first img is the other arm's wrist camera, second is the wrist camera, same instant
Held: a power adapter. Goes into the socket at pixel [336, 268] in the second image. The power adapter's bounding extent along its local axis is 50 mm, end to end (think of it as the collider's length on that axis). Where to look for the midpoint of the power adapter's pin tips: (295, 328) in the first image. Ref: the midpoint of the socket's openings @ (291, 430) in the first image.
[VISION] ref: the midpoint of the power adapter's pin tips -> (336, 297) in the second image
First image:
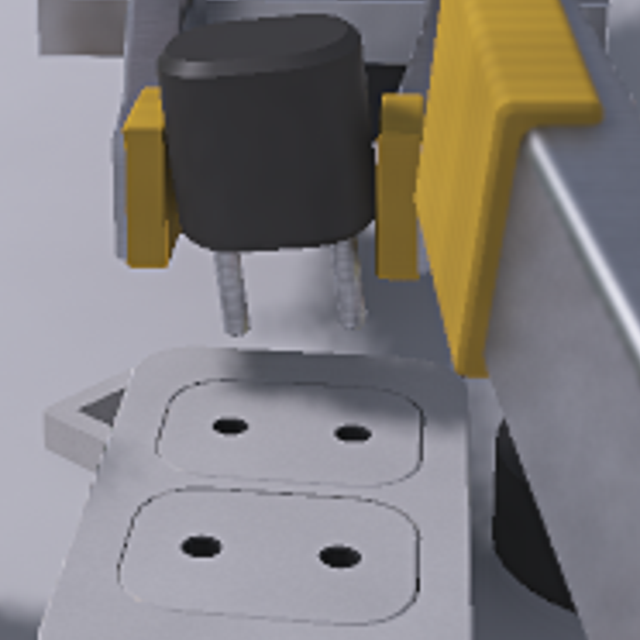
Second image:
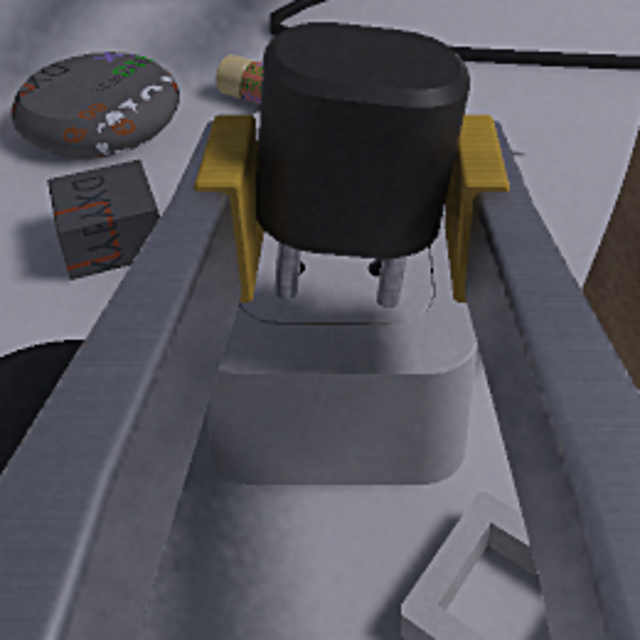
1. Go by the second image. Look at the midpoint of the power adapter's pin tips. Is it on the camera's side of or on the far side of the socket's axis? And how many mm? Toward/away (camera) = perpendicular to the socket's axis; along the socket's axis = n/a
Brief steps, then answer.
The second image: bottom at (336, 297), socket at (336, 268)
The first image: bottom at (295, 328), socket at (291, 430)
Let g be the gap along the axis, d the offset away from the second image's camera, and s the offset to the right in the second image
s ≈ -0.2 mm
In the second image it looks -5.3 mm out along the axis: 0.75 g + 0.67 d = -5.3
In the first image it looks 16.3 mm out along the axis: 0.88 g - 0.47 d + 0.01 s = 16.3
Solving: g = 8.9 mm, d = -17.9 mm
Final answer: 17.9 mm to the camera's side

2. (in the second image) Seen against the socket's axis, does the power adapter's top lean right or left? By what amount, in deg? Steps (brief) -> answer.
Bottom at (336, 297)
50 mm back along its center line: (369, 54)
If it were straight, that would be at (329, 55)
The difference has a component of 40.2 px right
At about 6.59 px/mm, that's 40.2 / 6.59 = 6.1 mm
Its top leans asin(6.1 / 50) = 7° that way, so its bottom points left
Final answer: 7 deg right

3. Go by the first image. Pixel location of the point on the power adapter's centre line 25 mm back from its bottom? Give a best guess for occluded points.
(276, 186)

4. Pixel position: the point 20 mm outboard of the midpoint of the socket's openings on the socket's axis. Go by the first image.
(291, 312)

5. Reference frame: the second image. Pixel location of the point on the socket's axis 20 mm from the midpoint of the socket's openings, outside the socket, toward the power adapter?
(334, 192)

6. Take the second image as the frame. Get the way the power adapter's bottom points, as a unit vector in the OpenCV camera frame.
[-0.12, 0.83, 0.55]

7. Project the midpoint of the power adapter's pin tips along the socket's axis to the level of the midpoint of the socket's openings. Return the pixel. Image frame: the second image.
(337, 331)

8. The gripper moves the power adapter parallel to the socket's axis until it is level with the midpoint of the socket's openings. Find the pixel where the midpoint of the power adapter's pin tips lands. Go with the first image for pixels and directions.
(295, 377)

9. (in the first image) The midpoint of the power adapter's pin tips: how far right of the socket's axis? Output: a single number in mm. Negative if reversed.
0.6
